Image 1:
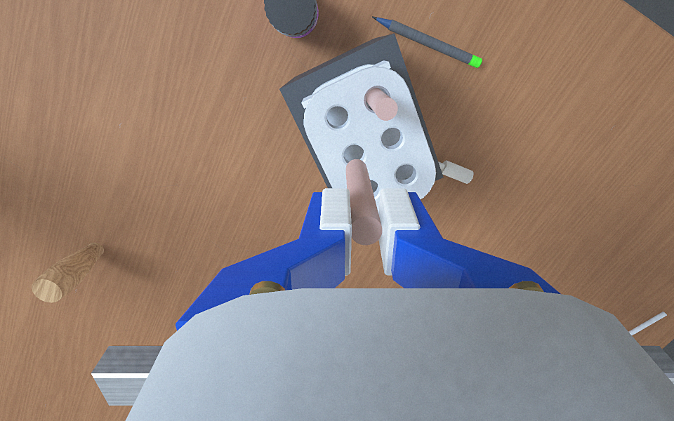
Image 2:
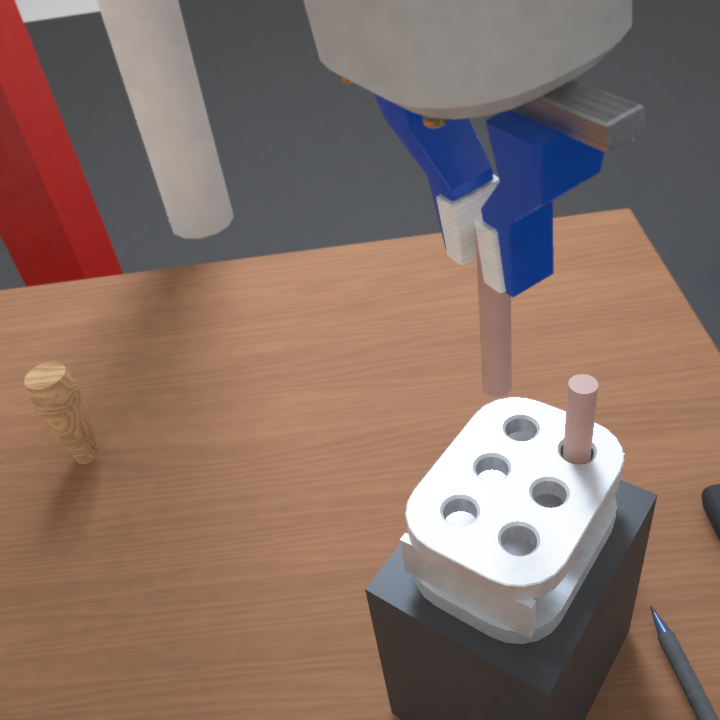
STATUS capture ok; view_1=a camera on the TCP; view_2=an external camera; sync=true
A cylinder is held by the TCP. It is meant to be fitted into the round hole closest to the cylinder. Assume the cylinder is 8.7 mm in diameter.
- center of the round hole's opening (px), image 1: (354, 155)
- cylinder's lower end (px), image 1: (356, 169)
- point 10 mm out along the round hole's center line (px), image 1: (355, 161)
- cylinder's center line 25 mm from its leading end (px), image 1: (359, 191)
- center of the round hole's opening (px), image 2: (491, 467)
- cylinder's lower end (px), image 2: (497, 386)
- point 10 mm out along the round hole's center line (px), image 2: (491, 446)
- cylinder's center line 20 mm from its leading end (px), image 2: (495, 334)
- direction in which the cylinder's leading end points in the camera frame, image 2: [0.14, 0.76, 0.64]
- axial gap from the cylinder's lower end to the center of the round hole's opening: 32.9 mm
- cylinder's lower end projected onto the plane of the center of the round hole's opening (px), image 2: (497, 460)
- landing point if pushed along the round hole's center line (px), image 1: (351, 149)

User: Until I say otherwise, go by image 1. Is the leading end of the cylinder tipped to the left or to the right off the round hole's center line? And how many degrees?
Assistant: right, 1°

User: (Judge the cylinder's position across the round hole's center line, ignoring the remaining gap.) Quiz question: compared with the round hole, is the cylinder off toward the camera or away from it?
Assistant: Toward it

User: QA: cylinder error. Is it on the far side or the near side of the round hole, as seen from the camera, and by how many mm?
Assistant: Near side, 3.6 mm

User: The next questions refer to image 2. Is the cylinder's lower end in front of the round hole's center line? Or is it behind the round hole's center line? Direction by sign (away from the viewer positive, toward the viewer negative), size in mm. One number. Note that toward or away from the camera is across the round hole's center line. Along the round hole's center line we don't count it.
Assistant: 3.1

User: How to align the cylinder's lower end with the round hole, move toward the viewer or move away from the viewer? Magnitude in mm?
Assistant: toward, 3.1 mm
